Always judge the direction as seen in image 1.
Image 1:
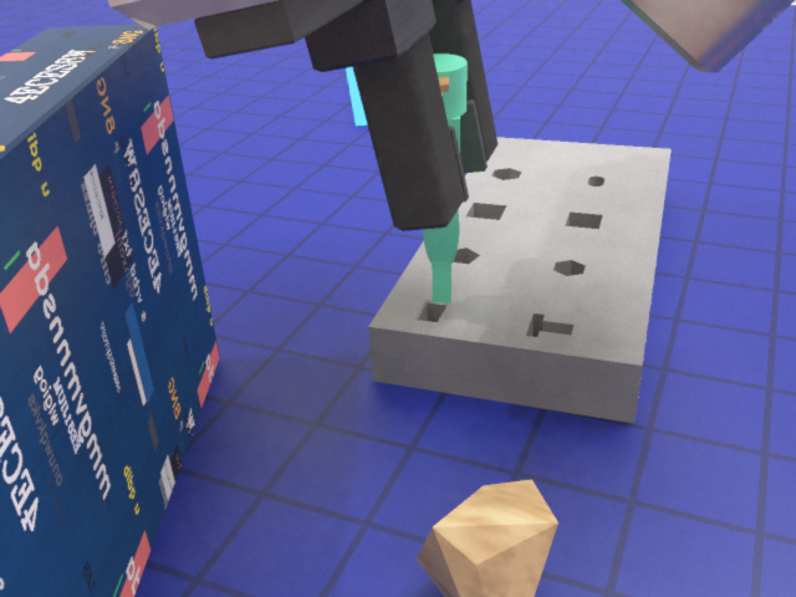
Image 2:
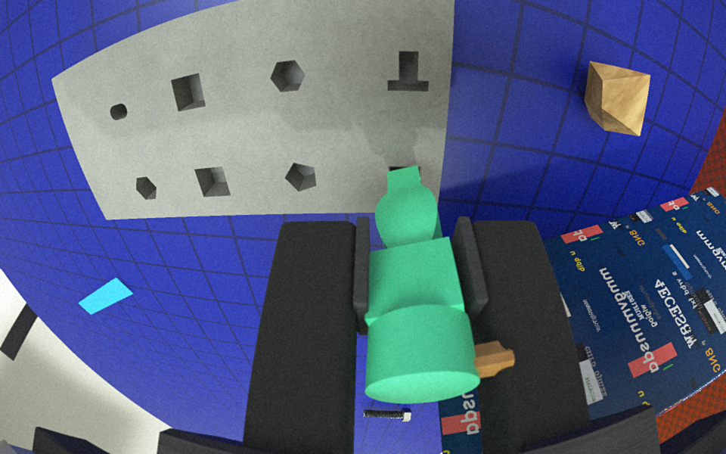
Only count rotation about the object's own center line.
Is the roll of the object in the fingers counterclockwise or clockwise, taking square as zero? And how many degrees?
15° counterclockwise
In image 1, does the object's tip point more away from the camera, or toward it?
Away
